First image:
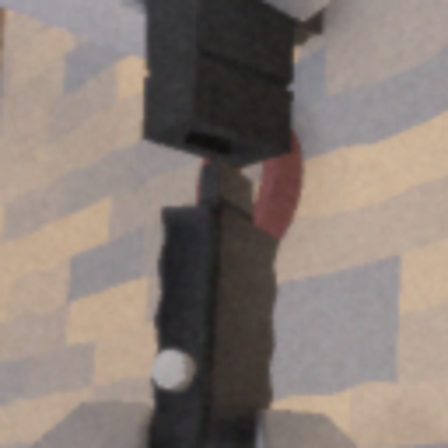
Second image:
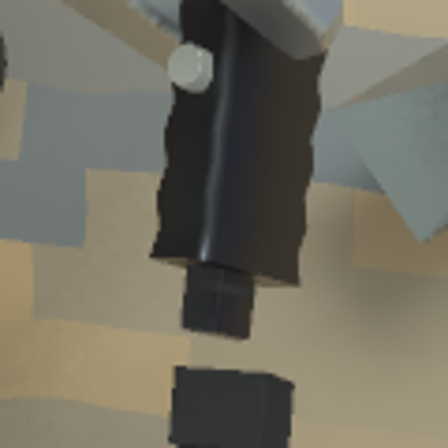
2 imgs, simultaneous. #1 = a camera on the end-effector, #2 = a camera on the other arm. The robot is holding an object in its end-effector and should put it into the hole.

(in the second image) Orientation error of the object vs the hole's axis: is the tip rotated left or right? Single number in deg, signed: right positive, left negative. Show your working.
Tip at (219, 335)
20 mm back along its center line: (245, 114)
If it were straight, that would be at (237, 114)
The difference has a component of 8.0 px right
At about 11.12 px/mm, that's 8.0 / 11.12 = 0.7 mm
Its back end leans asin(0.7 / 20) = 2° that way, so its tip points left
=> -2
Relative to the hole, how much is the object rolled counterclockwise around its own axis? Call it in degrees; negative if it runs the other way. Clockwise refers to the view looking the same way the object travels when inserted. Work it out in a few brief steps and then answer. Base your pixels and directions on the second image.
Across its tip, its midline runs from (205, 334) to (233, 336)
Matched to the hole, that would run from (203, 334) to (235, 337)
So it's rolled about 23° clockwise
=> -23
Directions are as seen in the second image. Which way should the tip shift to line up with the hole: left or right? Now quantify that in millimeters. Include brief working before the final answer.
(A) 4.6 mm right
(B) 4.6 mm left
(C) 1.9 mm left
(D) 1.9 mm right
Tip at (219, 335), hole at (236, 375)
Gap along the axis ≈ 3.4 mm
Pushed straight in, it lands at (216, 373)
Its miss has a component of 20.6 px left
Scale that way ≈ 11.13 px/mm
Offset = 20.6 / 11.13 = 1.9 mm
=> D
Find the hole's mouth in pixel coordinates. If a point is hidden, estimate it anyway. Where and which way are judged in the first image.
(218, 145)
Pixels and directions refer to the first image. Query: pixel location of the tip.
(225, 171)
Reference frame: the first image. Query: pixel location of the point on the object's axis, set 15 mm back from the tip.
(217, 316)
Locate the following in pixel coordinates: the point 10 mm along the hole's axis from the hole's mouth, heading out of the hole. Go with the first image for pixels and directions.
(215, 238)
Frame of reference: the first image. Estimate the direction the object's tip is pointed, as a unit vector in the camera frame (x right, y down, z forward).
[0.05, -0.99, 0.15]
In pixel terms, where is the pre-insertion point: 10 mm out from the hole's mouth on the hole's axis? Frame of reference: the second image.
(246, 264)
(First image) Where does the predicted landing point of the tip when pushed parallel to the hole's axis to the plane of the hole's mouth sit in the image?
(225, 140)
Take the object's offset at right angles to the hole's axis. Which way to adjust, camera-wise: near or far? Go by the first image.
Far.
